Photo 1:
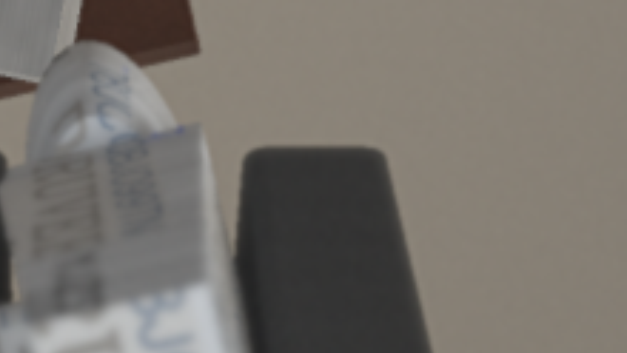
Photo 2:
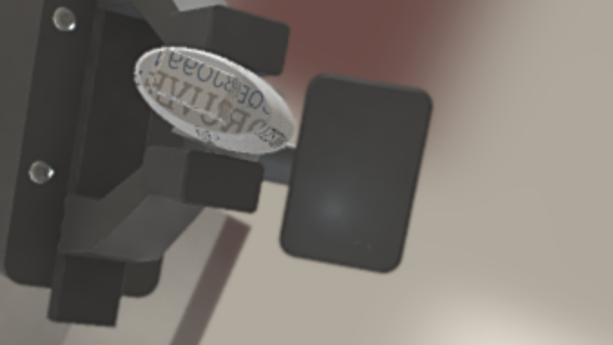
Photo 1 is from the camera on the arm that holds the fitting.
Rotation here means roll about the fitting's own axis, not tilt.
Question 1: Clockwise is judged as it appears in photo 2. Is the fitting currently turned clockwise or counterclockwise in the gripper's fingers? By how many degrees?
Clockwise, 13°
